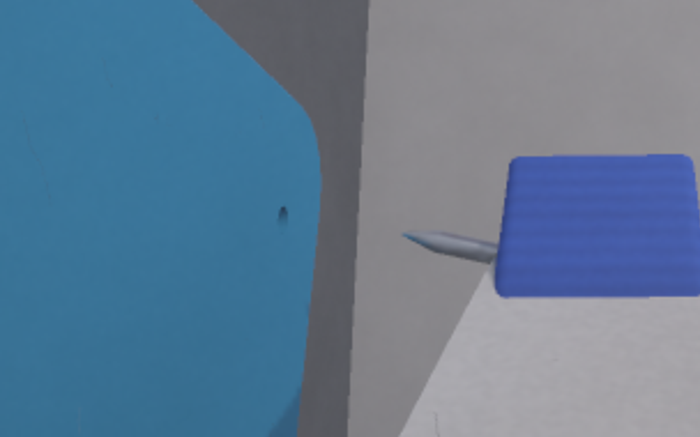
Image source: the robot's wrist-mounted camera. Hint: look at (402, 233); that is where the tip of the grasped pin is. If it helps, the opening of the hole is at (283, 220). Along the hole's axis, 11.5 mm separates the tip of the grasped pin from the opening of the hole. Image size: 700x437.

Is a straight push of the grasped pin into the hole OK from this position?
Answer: Not yet. Swing the grasped pin's rear end 13° up in the image and 12° toward the camera, pivoting on its tip. Shift the grasped pin 1.3 mm up in the image and 2.7 mm away from the camera. Then slide it straight in.

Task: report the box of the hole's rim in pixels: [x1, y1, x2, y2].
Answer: [277, 206, 288, 234]

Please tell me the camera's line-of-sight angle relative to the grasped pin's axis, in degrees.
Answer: 89°

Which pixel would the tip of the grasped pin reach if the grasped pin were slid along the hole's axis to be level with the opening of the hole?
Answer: (270, 234)
